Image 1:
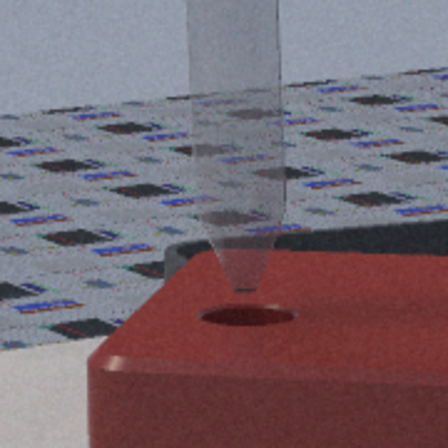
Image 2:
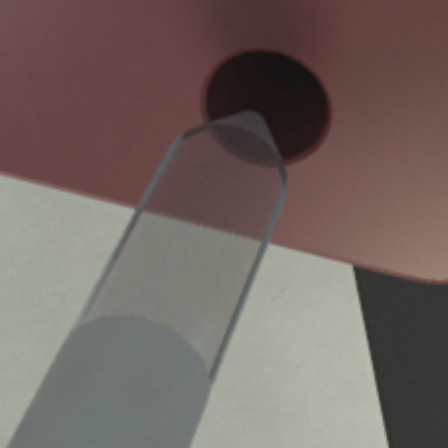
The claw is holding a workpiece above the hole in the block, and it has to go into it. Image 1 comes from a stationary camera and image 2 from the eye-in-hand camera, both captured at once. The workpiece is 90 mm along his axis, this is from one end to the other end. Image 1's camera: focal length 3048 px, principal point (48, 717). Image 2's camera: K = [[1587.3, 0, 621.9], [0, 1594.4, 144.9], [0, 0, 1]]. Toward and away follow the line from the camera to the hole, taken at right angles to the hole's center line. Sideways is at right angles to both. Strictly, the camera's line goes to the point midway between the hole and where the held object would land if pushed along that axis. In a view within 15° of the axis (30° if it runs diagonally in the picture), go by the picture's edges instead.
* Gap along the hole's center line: 3 mm
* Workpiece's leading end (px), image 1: (245, 290)
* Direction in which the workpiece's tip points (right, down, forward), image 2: [0.02, -0.50, 0.87]
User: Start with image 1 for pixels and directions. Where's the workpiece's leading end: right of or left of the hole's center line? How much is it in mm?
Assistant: 0 mm
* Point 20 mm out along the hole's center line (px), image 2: (227, 196)
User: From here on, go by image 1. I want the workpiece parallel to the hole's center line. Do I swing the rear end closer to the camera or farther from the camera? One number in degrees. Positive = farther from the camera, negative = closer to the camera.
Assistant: -1
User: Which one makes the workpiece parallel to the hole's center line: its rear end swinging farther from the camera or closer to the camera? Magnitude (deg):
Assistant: Closer, 1°
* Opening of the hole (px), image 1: (247, 314)
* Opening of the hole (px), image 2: (266, 108)
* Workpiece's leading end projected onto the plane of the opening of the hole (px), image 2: (256, 110)
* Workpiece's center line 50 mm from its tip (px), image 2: (113, 420)
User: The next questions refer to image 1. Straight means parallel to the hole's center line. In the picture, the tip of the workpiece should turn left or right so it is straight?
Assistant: left
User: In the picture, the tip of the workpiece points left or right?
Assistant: right
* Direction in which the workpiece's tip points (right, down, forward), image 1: [0.07, 0.94, 0.32]
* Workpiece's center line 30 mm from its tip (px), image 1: (235, 79)
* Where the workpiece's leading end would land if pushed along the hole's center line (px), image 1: (245, 312)
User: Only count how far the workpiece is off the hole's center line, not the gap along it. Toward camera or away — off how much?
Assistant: 1 mm away from the camera.
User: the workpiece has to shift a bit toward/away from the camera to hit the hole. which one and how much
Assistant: toward, 1 mm
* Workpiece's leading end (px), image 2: (250, 123)
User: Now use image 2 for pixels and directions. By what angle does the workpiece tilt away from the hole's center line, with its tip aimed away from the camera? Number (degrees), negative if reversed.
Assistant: -3
